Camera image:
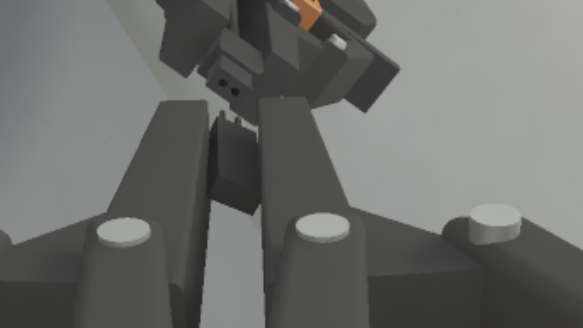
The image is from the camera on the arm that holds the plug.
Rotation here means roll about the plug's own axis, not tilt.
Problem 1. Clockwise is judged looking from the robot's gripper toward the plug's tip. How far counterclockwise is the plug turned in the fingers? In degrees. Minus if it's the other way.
-27
